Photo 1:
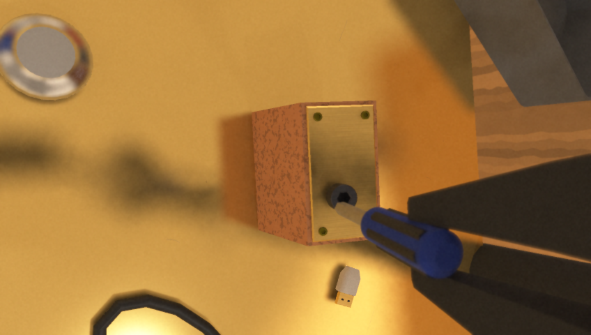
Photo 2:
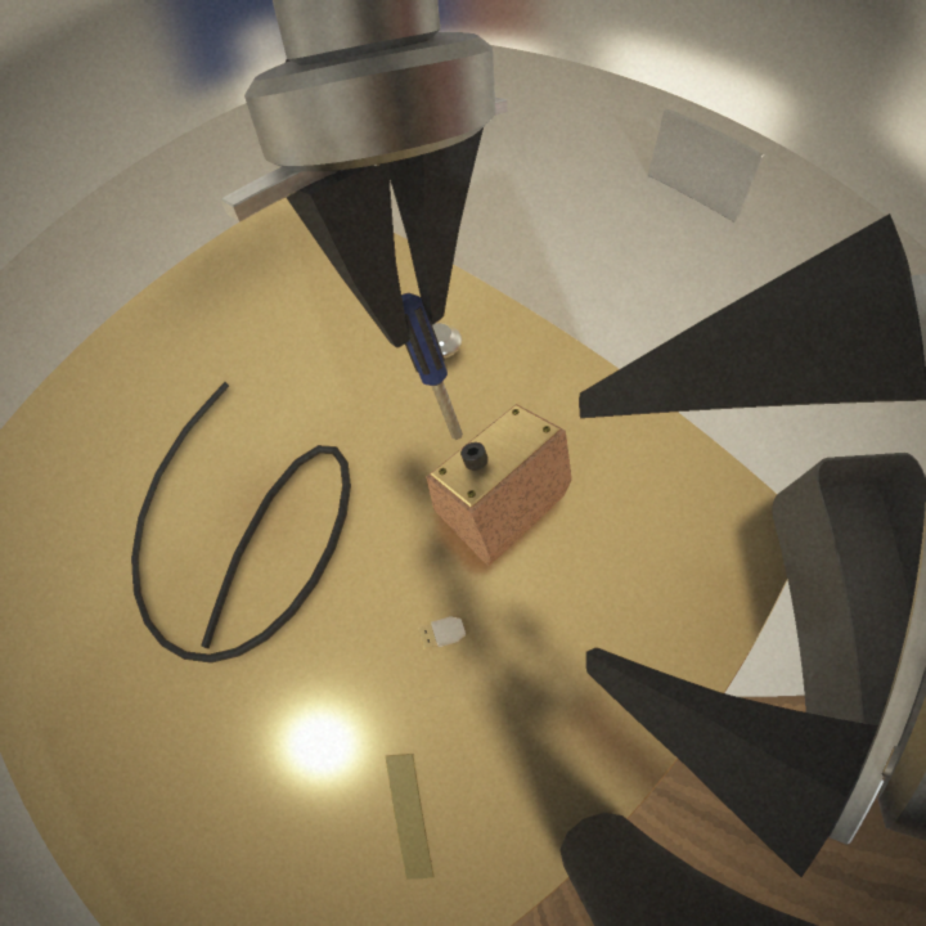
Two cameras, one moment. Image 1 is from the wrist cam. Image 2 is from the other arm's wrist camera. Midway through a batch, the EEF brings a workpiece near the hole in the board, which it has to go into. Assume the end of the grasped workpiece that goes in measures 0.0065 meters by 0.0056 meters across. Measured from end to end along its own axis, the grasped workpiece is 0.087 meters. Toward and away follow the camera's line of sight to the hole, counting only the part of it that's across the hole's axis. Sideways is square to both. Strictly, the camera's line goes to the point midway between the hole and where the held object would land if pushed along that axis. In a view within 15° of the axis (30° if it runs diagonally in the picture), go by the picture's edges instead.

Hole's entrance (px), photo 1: (344, 198)
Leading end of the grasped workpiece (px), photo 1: (340, 208)
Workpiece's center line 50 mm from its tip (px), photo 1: (386, 228)
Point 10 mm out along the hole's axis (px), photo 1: (351, 201)
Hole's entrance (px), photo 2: (472, 450)
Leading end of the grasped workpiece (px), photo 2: (457, 436)
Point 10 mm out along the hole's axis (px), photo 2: (468, 438)
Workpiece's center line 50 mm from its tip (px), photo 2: (429, 364)
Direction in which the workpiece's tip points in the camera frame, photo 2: [0.26, 0.65, 0.71]
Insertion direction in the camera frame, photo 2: [0.26, 0.65, 0.71]
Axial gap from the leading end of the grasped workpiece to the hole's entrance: 10 mm
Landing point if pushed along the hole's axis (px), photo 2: (462, 449)
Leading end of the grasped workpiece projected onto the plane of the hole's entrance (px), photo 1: (333, 204)

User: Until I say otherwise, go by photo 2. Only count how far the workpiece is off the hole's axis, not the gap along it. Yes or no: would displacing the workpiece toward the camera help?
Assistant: Yes

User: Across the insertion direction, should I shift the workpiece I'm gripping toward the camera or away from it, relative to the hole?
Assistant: I should shift it toward the camera.

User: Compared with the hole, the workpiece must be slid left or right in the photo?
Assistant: Right

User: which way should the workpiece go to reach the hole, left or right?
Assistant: right

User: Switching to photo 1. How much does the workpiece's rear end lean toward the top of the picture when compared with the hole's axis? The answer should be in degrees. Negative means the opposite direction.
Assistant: 0
